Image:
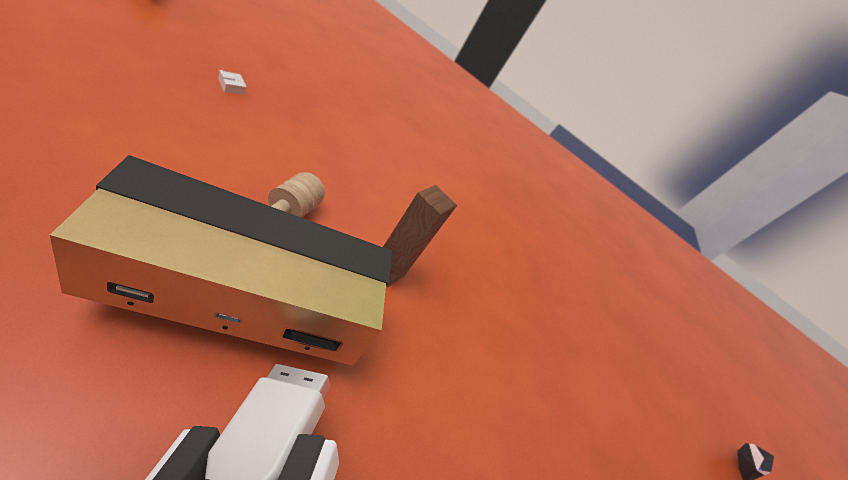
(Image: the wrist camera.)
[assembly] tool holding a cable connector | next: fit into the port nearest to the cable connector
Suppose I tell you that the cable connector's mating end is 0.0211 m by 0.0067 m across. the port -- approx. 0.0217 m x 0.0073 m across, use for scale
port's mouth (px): (311, 340)
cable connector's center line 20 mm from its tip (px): (272, 426)
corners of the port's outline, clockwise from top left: (286, 328), (341, 342), (335, 351), (281, 337)
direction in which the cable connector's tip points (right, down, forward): [0.25, -0.57, 0.79]
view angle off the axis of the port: 60 degrees
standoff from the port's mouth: 14 mm
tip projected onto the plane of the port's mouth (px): (311, 340)
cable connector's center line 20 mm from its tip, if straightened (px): (288, 432)
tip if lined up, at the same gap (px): (303, 373)
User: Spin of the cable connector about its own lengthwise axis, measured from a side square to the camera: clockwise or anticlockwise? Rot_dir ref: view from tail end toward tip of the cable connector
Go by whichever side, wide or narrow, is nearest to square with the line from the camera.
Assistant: anticlockwise
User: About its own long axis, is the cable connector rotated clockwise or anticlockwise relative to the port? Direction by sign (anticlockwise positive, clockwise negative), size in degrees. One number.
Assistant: 30
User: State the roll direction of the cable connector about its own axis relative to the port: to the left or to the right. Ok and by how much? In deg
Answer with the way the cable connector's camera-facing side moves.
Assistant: 30 degrees left
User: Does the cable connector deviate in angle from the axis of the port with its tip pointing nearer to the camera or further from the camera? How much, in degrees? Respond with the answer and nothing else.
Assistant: 3 degrees further
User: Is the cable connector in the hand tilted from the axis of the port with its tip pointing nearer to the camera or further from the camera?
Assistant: further
